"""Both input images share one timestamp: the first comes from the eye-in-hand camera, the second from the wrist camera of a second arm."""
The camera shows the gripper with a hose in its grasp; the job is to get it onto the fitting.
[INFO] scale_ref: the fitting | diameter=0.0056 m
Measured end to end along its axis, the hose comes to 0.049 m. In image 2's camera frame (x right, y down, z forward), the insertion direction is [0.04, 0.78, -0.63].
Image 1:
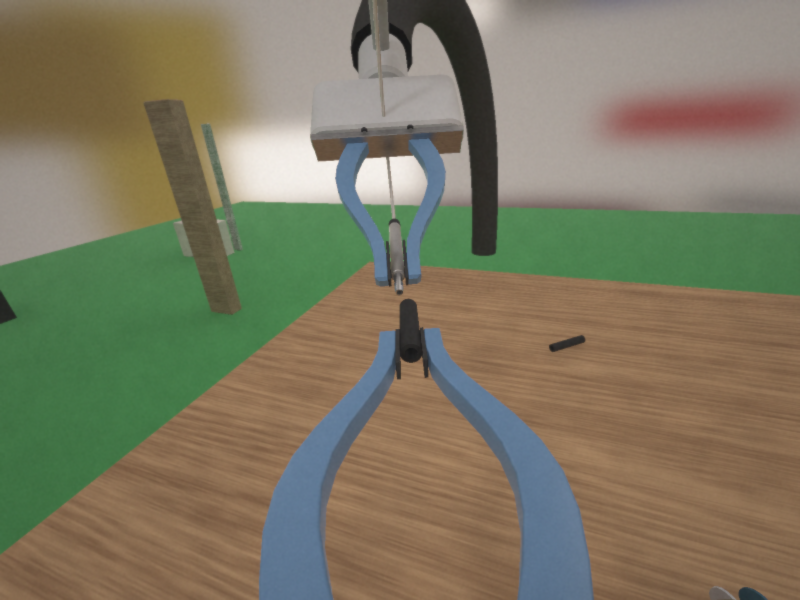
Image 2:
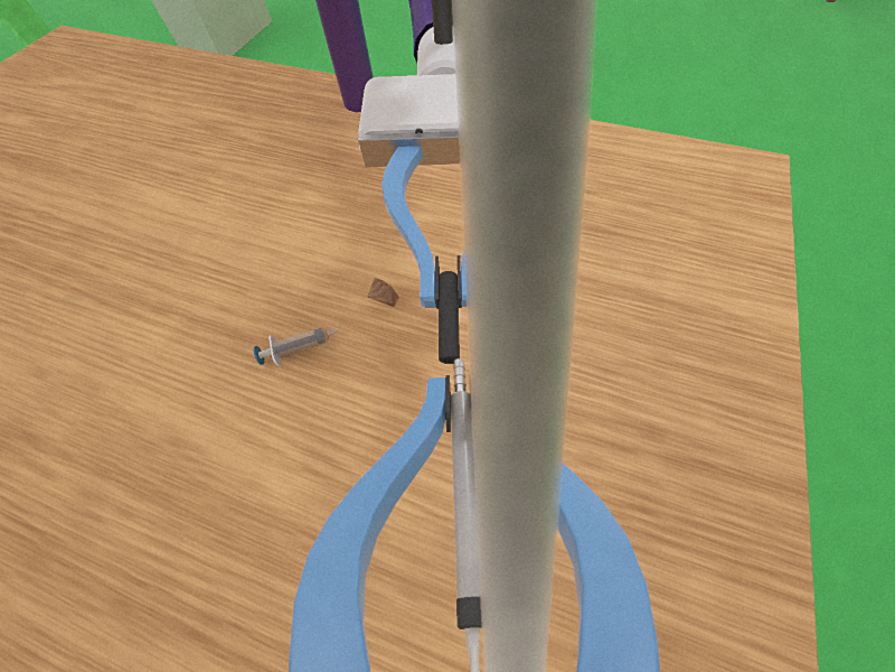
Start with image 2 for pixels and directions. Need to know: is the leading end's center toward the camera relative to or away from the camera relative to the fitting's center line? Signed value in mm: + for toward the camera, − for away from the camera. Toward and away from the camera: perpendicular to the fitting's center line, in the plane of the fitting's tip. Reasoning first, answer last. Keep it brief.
Image 2: leading end at (449, 360), fitting at (458, 361)
Image 1: leading end at (408, 306), fitting at (399, 292)
Let g be the gap along the axis, d the offset away from image 2's camera, and s the offset to the right in image 2
s ≈ -4.5 mm
In image 2 it looks 0.9 mm out along the axis: 0.82 g - 0.57 d - 0.01 s = 0.9
In image 1 it looks 8.5 mm out along the axis: 0.56 g + 0.83 d + 0.02 s = 8.5
Solving: g = 5.6 mm, d = 6.6 mm
Answer: -6.6
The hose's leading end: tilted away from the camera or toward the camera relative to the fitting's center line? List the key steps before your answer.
Leading end at (449, 360)
30 mm back along its center line: (448, 307)
If it were straight, that would be at (447, 313)
The difference has a component of 7.4 px toward the camera
At about 1.29 px/mm, that's 7.4 / 1.29 = 5.7 mm
Its back end leans asin(5.7 / 30) = 11° that way, so its leading end points away from the camera
Answer: Away
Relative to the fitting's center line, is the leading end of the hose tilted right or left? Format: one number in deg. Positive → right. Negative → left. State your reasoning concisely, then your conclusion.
Leading end at (449, 360)
30 mm back along its center line: (448, 307)
If it were straight, that would be at (447, 313)
The difference has a component of 1.1 px right
At about 1.91 px/mm, that's 1.1 / 1.91 = 0.6 mm
Its back end leans asin(0.6 / 30) = 1° that way, so its leading end points left
Answer: -1
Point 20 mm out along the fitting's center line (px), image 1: (400, 313)
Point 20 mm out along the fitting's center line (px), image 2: (457, 328)
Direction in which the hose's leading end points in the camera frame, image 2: [0.03, 0.88, -0.47]
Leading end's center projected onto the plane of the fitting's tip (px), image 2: (449, 369)
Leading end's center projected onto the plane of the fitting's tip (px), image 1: (407, 300)
